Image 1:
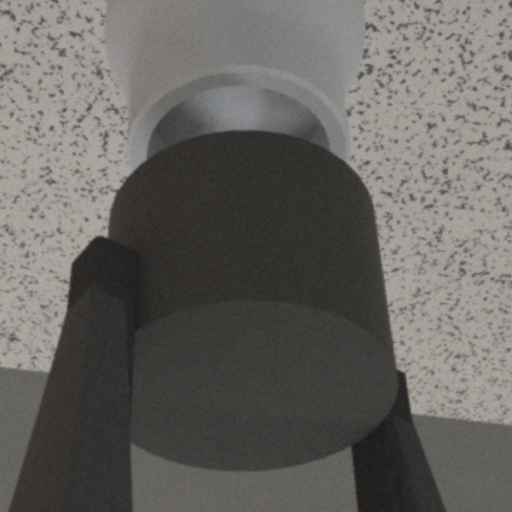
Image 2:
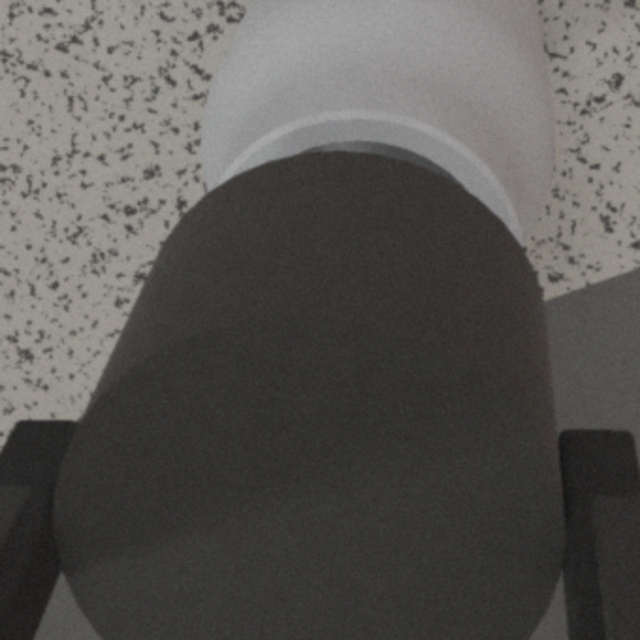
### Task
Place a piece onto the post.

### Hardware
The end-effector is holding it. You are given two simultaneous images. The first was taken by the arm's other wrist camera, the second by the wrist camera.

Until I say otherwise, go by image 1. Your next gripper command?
It's lined up and straight, so guide it straight on.
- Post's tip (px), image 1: (238,159)
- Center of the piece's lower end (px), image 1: (241,230)
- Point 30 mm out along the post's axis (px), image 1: (243,309)
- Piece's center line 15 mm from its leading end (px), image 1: (244,309)
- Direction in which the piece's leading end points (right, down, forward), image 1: [-0.01, -0.80, 0.60]
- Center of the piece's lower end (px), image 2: (345,334)
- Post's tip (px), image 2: (360,263)
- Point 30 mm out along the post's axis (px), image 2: (334,432)
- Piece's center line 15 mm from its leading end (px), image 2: (329,426)
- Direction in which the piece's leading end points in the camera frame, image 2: [0.00, -0.36, 0.93]
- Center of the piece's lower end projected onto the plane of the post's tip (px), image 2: (357,261)
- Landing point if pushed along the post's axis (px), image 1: (239,161)
